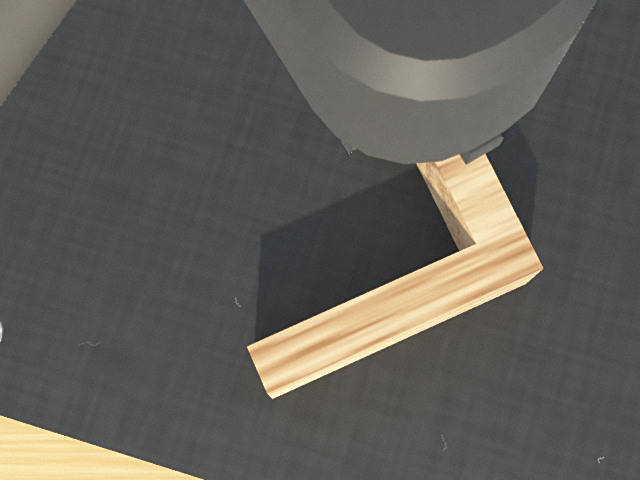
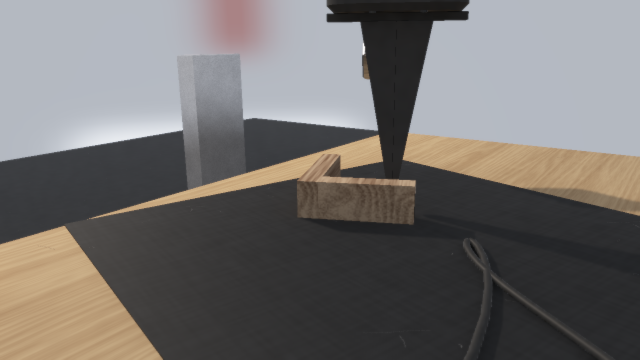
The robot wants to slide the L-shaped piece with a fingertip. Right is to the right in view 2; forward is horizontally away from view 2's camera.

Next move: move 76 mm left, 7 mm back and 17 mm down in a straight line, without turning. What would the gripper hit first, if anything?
The L-shaped piece
